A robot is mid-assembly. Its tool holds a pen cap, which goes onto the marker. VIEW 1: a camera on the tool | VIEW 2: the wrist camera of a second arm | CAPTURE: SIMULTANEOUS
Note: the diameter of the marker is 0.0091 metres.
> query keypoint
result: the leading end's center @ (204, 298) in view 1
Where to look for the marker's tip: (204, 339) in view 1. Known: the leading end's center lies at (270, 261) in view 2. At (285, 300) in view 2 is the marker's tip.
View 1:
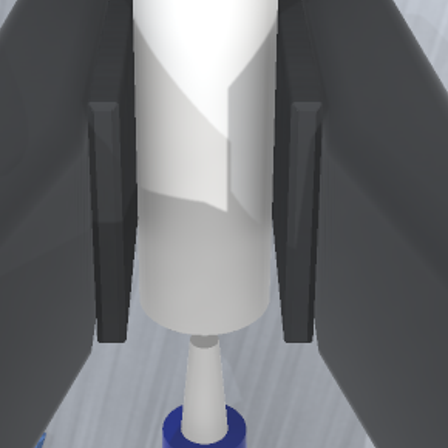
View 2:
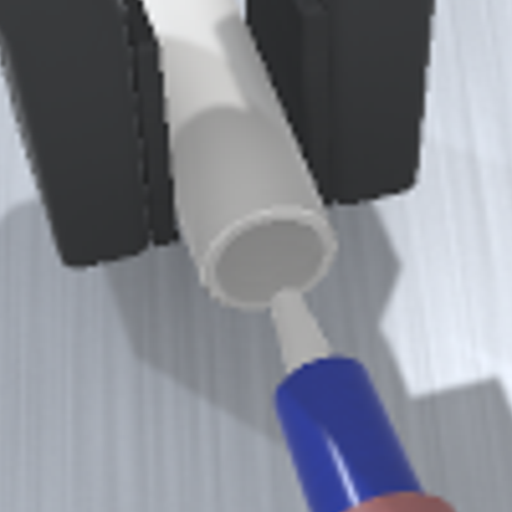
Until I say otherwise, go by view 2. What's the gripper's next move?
It's lined up and straight, so push it straight on.
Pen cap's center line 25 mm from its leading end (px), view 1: (205, 48)
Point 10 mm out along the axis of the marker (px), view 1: (204, 248)
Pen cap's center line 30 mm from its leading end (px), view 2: (180, 36)
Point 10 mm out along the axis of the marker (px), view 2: (252, 218)
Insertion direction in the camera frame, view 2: [0.26, 0.71, -0.65]
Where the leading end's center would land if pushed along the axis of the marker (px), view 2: (285, 300)
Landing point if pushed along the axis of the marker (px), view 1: (204, 339)
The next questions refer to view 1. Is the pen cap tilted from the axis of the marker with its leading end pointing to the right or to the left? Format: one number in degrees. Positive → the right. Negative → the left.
0
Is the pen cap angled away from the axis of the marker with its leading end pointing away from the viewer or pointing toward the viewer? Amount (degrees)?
0 degrees
